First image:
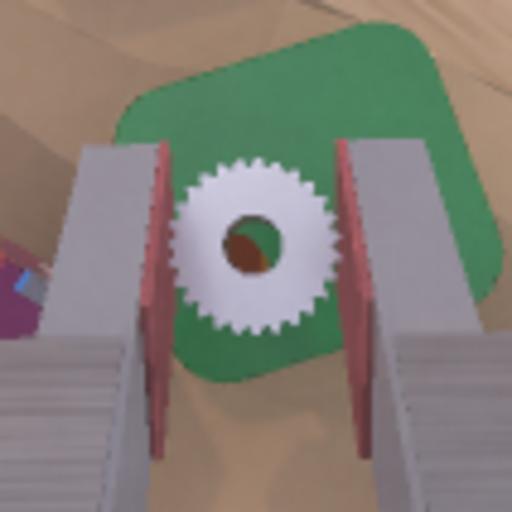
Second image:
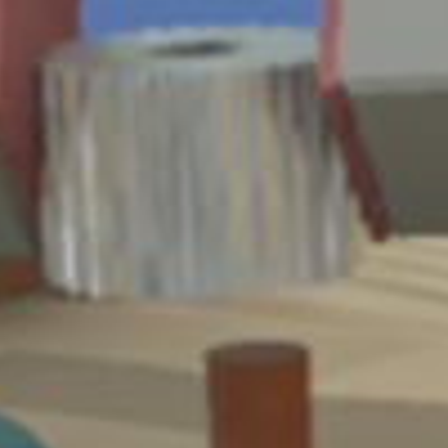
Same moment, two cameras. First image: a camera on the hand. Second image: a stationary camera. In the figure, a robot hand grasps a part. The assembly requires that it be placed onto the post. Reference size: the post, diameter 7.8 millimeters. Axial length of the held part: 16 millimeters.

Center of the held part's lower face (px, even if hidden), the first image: (256, 249)
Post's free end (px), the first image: (236, 259)
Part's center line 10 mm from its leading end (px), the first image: (254, 246)
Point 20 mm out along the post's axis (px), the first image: (228, 254)
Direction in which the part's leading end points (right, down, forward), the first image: [0.07, 0.26, 0.96]
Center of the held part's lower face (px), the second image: (205, 269)
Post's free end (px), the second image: (257, 351)
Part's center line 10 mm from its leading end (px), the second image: (198, 133)
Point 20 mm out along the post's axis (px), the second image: (245, 82)
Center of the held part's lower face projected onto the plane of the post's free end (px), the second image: (210, 355)
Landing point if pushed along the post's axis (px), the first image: (257, 251)

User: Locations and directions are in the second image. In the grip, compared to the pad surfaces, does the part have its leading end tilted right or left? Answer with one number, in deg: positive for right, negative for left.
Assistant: -1.7

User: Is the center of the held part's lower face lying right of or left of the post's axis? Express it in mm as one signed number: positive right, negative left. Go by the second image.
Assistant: -3.5

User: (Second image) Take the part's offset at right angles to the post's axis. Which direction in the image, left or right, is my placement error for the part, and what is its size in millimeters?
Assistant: Left, 3.5 mm

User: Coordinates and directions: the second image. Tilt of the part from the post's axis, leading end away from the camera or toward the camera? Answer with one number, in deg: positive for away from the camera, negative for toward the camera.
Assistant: -0.4
